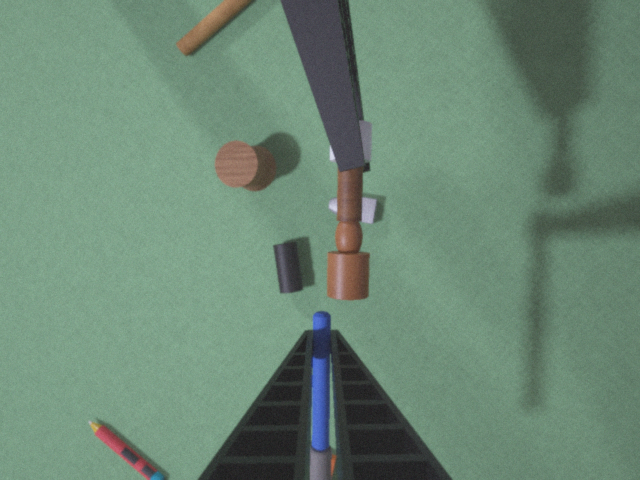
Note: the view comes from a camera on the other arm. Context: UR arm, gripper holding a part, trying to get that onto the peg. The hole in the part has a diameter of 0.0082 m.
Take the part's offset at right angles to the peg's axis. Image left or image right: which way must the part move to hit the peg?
Image left
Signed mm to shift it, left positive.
11.2 mm
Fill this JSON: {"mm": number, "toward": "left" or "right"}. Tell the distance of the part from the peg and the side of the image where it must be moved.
{"mm": 11.2, "toward": "left"}
